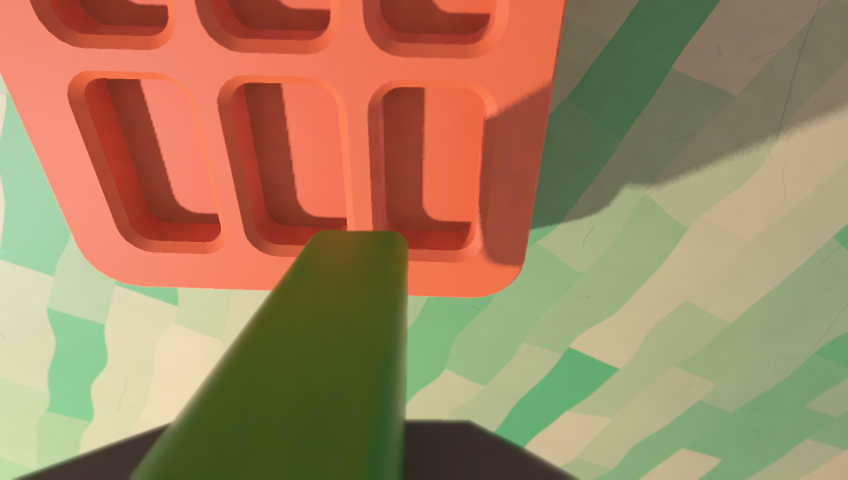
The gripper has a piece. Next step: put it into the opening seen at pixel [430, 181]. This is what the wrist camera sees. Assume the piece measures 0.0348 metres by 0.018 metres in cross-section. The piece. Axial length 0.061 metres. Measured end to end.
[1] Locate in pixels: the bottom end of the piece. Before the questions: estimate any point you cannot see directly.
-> (359, 320)

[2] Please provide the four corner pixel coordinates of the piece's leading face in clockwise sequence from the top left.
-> (307, 229), (408, 231), (406, 401), (315, 400)

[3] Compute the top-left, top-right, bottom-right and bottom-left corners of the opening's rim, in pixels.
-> (376, 89), (489, 92), (474, 256), (382, 253)

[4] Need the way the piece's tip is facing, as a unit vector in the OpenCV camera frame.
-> [-0.02, -0.27, 0.96]

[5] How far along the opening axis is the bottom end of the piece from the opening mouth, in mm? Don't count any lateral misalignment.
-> 24.9 mm

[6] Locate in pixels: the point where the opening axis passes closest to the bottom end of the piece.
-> (427, 249)

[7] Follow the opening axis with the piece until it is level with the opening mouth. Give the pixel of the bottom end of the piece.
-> (374, 244)

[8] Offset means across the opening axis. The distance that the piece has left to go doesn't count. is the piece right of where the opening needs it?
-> no

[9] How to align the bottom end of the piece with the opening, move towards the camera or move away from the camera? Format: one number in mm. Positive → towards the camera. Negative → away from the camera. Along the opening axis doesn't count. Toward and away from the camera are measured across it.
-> 18.1

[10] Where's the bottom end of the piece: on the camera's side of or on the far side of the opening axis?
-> far side

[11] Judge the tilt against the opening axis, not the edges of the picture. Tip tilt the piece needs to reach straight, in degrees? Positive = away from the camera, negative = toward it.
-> -19°

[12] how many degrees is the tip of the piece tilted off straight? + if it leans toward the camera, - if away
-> -19°

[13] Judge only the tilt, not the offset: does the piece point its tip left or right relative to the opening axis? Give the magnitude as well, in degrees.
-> 0 degrees
